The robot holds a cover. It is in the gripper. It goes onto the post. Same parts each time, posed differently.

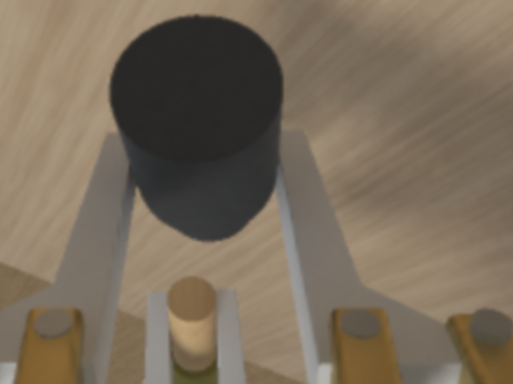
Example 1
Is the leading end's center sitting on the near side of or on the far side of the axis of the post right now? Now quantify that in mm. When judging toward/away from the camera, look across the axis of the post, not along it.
Near side, 3 mm

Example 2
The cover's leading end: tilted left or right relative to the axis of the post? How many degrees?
Right, 3 deg

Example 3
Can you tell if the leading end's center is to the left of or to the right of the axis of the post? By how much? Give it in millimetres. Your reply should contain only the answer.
Right, 5 mm

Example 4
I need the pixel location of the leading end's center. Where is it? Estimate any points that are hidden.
[209, 197]

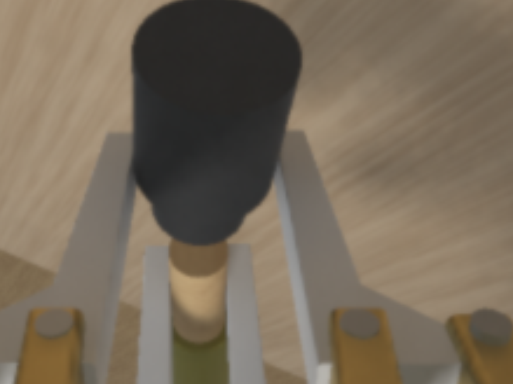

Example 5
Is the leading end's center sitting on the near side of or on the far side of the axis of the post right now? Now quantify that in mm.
Far side, 2 mm

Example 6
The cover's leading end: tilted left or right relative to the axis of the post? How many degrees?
Left, 4 deg

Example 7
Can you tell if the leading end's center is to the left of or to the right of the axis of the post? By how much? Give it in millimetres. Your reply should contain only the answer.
0 mm

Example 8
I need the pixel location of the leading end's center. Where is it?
[198, 204]

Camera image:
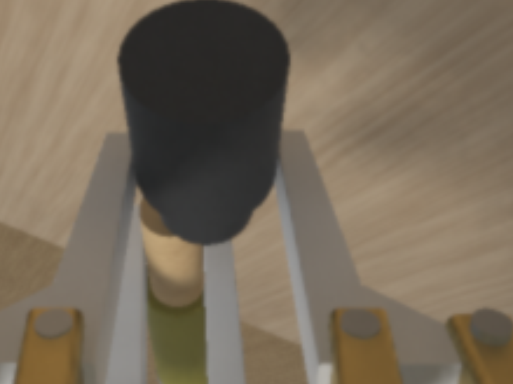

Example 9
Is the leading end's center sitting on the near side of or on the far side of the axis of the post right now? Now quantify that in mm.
0 mm

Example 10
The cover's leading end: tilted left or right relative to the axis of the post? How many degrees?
0 deg

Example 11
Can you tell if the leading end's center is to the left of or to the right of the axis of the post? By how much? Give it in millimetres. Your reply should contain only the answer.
Right, 7 mm

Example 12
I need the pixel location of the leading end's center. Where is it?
[205, 203]

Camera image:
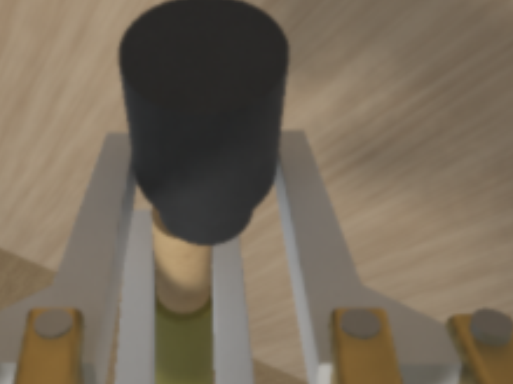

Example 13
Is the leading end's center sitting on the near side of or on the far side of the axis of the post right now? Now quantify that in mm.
Near side, 1 mm

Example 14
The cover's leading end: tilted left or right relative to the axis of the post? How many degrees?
Right, 2 deg

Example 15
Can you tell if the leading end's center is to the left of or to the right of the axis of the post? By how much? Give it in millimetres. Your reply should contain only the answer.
Right, 5 mm

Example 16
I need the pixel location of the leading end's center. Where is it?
[205, 204]

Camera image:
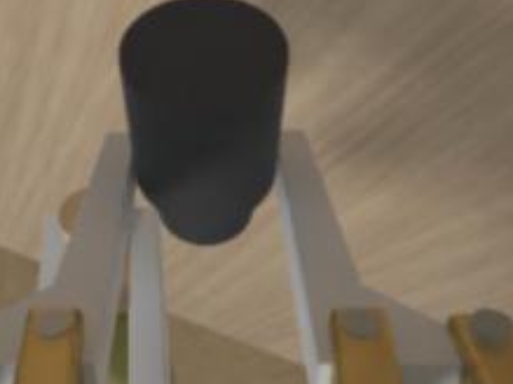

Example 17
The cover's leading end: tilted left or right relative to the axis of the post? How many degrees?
Left, 2 deg

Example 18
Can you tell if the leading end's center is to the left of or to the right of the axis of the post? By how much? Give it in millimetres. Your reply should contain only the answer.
Right, 23 mm

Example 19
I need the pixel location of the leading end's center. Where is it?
[205, 204]

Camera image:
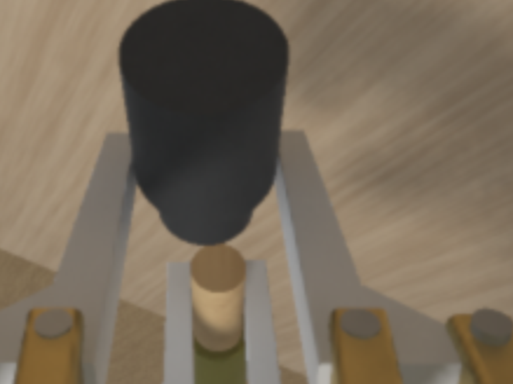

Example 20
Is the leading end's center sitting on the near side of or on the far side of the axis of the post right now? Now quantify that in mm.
Near side, 2 mm

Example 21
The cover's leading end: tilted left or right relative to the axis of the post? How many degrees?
0 deg

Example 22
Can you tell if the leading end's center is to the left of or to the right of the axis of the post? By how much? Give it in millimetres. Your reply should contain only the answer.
Left, 3 mm

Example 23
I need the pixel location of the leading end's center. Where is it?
[205, 204]
